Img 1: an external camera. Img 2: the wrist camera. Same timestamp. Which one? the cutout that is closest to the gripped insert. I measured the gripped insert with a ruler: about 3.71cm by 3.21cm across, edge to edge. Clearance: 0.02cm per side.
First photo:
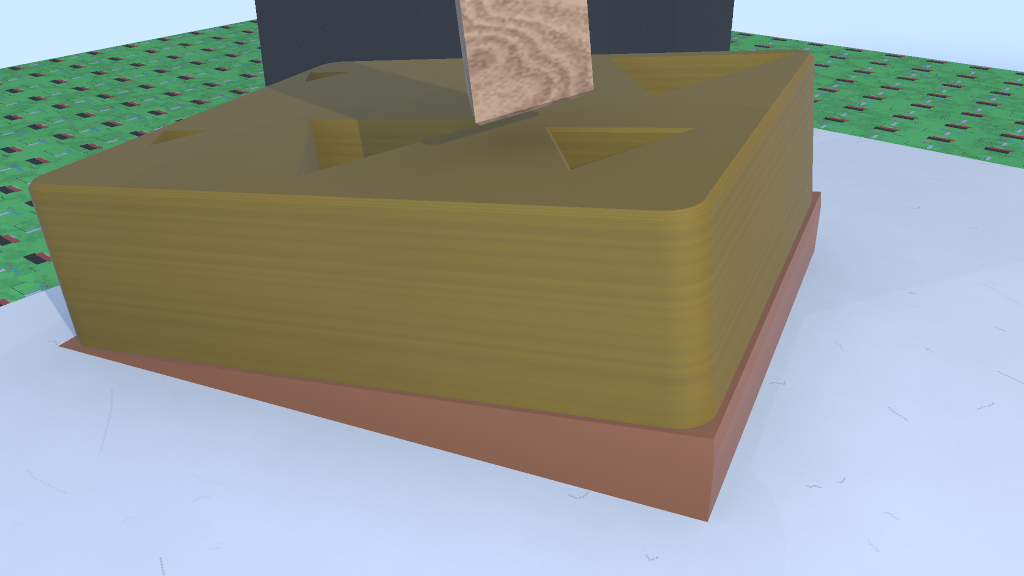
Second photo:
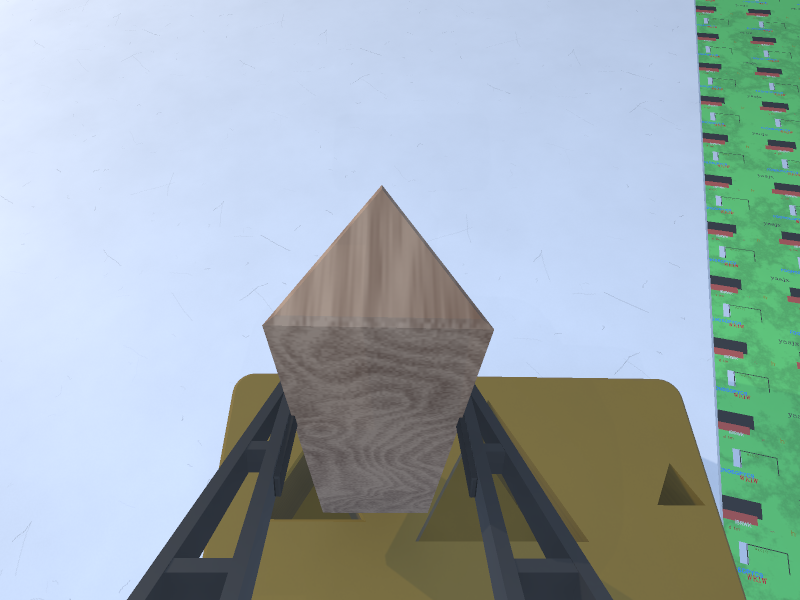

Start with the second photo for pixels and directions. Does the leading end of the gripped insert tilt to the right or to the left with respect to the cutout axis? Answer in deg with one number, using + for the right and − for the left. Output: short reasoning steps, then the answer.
Leading end at (376, 483)
50 mm back along its center line: (377, 435)
If it were straight, that would be at (377, 435)
The difference has a component of 0.0 px to the right
At about 3.43 px/mm, that's 0.0 / 3.43 = 0.0 mm
Its tail end leans asin(0.0 / 50) = 0° that way
Answer: 0
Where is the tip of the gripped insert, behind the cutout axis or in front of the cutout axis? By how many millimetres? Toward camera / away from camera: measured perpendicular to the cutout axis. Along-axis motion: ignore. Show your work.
The second photo: leading end at (376, 483), cutout at (312, 488)
The first photo: leading end at (512, 105), cutout at (602, 140)
Let g be the gap along the axis, d the offset away from the second photo's camera, and s the offset to the right in the second photo
s ≈ 23.5 mm
In the second photo it looks -7.0 mm out along the axis: 0.28 g + 0.94 d - 0.19 s = -7.0
In the first photo it looks 11.1 mm out along the axis: 0.96 g - 0.27 d + 0.04 s = 11.1
Solving: g = 9.1 mm, d = -5.4 mm
Answer: In front, 5.4 mm
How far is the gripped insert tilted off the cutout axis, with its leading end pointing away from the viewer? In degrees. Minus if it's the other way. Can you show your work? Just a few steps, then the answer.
If it were straight, the gripped insert would be seen about 15° from end-on
It's seen about 15° from end-on
Its tail end leans 15 - 15 = 0°
Answer: 0
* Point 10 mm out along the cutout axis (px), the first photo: (599, 101)
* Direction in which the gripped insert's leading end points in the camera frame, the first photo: [0.11, 0.91, 0.41]
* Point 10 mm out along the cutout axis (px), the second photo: (310, 481)
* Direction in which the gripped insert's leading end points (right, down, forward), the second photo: [-0.04, 0.56, 0.83]
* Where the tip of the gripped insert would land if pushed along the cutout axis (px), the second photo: (376, 489)
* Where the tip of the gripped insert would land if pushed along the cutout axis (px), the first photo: (516, 139)
